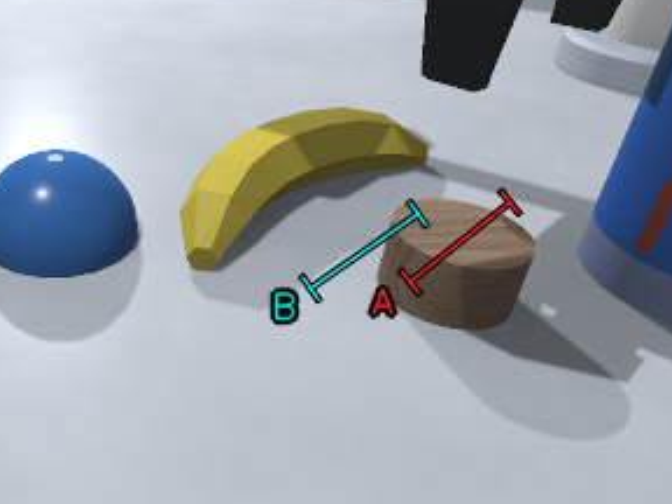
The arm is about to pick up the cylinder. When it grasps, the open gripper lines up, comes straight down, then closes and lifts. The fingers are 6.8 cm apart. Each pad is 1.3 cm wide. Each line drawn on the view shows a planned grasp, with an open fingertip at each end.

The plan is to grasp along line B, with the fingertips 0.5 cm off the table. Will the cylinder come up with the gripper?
No
